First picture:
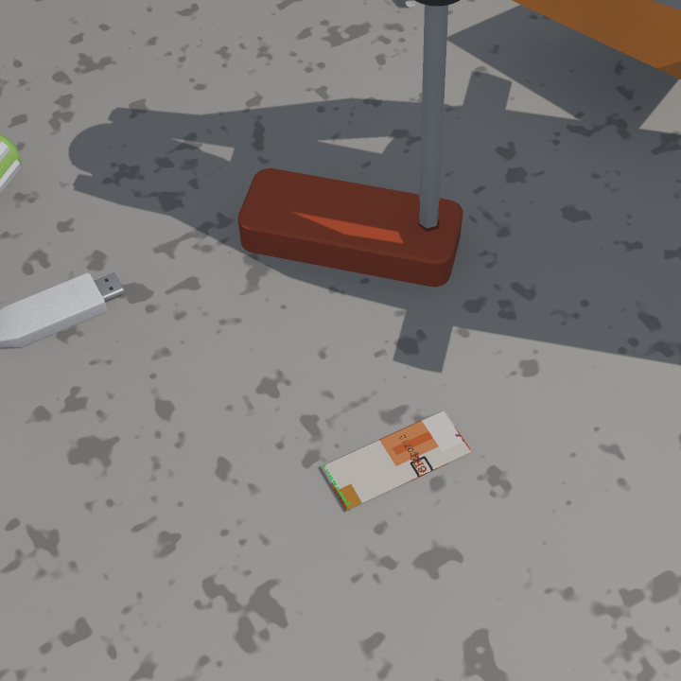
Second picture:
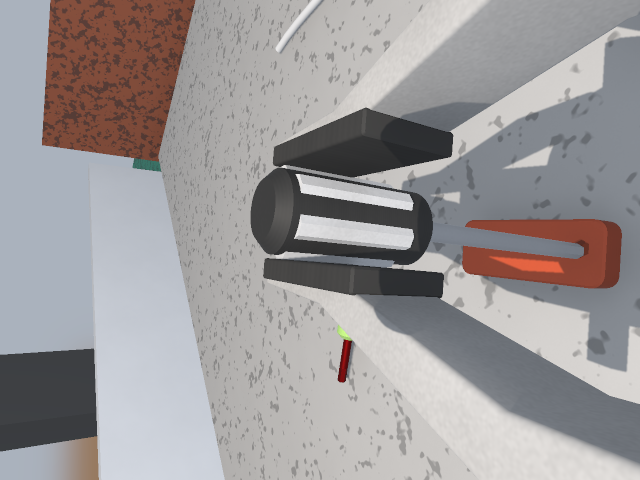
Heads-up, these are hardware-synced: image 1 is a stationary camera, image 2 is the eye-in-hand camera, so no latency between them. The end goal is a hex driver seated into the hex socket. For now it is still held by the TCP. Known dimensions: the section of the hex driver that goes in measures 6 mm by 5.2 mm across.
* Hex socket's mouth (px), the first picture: (429, 222)
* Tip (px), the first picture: (428, 222)
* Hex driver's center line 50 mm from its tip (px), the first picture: (433, 92)
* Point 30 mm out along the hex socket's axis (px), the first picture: (434, 151)
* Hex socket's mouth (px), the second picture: (580, 248)
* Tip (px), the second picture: (577, 251)
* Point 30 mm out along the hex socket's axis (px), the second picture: (533, 244)
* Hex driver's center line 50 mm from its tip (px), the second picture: (490, 239)
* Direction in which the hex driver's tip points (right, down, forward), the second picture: [0.86, 0.09, 0.50]
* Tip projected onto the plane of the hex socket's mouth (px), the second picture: (579, 251)
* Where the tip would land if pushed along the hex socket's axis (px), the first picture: (428, 225)
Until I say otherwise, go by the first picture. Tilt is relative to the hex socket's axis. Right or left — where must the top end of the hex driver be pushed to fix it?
It must be pushed to the right.
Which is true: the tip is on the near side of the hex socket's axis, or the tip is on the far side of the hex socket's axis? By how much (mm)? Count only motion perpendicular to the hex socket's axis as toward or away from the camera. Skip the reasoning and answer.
Near side, 1.2 mm
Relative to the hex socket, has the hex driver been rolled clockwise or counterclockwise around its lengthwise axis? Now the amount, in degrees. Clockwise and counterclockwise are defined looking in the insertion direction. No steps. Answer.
Counterclockwise, 1.5°
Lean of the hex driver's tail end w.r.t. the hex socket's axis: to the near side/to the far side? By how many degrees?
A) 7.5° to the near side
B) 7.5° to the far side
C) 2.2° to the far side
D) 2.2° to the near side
C
